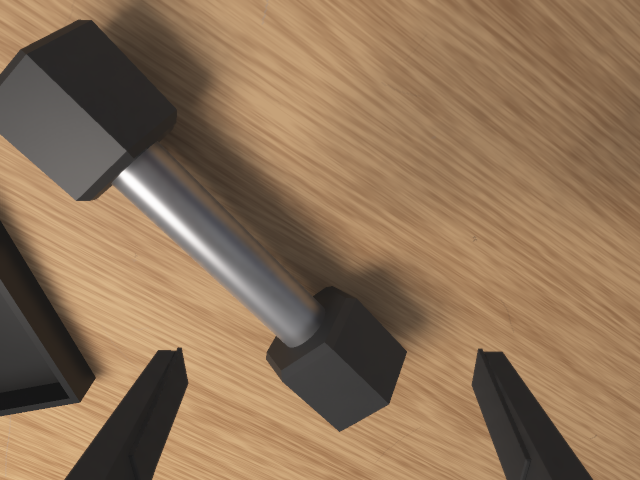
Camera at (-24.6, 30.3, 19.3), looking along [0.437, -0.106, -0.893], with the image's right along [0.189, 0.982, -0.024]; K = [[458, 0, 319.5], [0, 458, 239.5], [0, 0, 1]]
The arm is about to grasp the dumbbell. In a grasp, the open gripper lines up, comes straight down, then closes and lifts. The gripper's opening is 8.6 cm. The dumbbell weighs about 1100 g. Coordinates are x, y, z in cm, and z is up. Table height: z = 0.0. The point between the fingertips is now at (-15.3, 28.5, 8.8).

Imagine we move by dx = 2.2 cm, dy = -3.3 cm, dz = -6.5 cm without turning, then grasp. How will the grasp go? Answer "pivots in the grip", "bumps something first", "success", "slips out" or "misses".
bumps something first

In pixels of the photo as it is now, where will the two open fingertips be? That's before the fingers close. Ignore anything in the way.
(172, 311) and (362, 312)
